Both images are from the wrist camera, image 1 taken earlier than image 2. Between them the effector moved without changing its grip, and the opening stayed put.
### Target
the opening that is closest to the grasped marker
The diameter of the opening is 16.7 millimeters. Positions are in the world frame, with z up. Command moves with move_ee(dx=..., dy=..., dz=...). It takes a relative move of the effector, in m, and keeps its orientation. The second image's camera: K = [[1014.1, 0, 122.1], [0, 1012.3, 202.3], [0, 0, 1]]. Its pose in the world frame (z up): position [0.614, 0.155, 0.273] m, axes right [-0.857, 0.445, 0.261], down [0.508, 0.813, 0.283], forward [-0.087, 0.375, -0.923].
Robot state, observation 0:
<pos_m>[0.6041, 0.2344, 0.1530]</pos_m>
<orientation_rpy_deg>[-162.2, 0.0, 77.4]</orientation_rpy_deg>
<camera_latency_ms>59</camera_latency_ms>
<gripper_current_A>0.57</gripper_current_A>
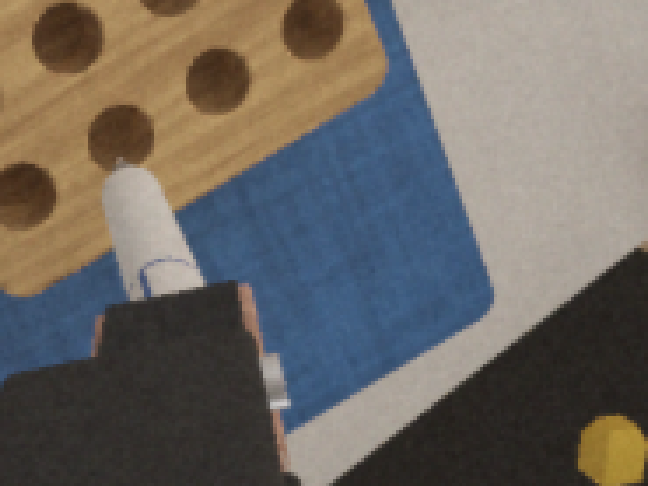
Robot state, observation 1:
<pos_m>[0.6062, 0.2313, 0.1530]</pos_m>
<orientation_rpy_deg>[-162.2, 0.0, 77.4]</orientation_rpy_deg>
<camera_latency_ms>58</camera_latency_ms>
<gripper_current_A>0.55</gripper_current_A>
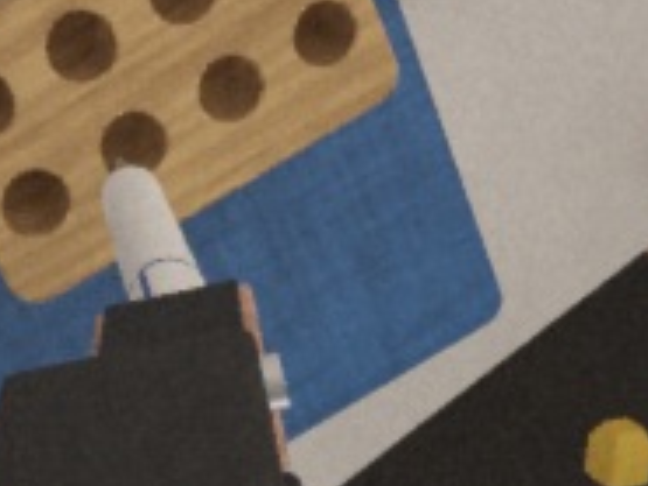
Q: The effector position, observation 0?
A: [0.6041, 0.2344, 0.1530]
